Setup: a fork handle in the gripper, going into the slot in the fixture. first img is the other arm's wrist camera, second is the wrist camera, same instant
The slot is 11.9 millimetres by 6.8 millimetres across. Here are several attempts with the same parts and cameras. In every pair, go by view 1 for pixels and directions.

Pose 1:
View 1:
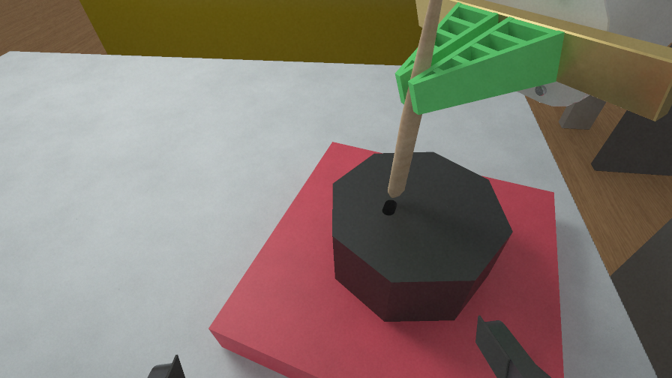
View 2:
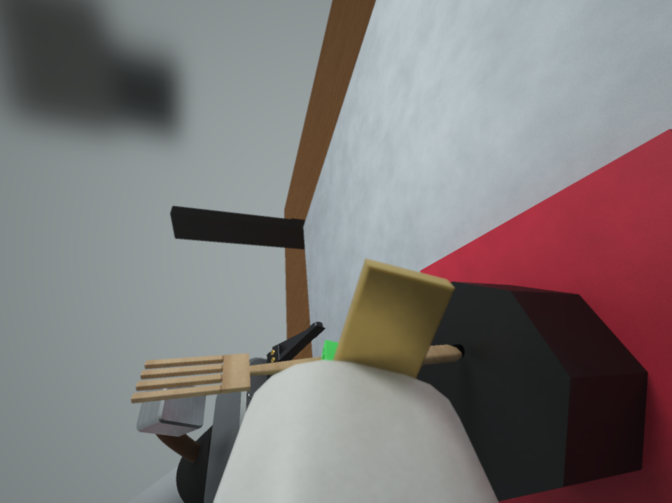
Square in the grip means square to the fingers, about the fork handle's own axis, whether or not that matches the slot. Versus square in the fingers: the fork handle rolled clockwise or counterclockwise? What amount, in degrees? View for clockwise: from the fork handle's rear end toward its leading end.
0°
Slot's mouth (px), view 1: [389, 207]
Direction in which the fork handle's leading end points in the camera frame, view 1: [-0.02, 0.69, 0.73]
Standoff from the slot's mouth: 4.4 mm

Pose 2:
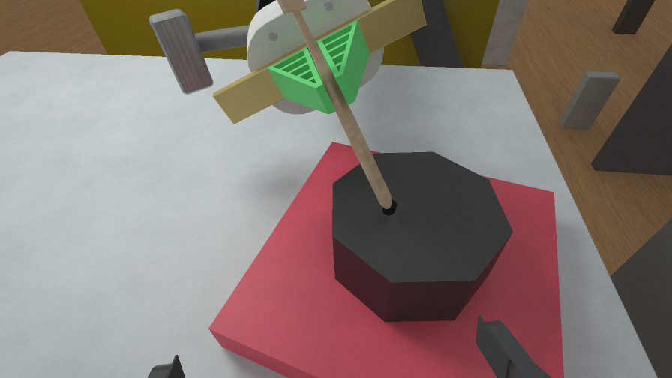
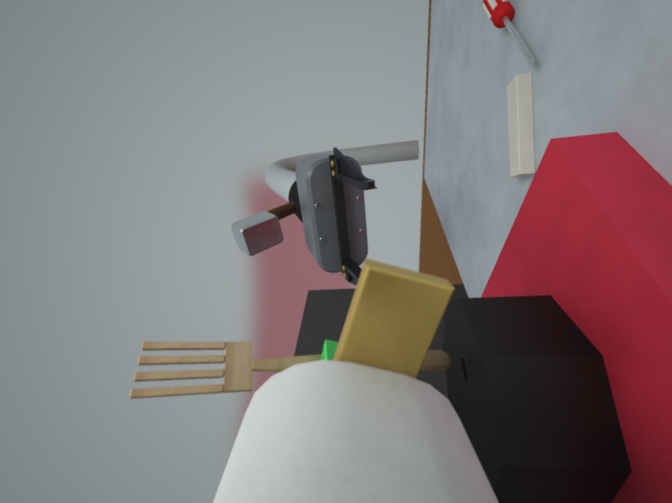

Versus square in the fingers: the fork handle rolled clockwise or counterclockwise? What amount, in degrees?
Clockwise, 27°
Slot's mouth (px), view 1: [389, 207]
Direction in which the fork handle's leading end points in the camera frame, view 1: [0.44, 0.84, 0.32]
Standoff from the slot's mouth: 6.6 mm
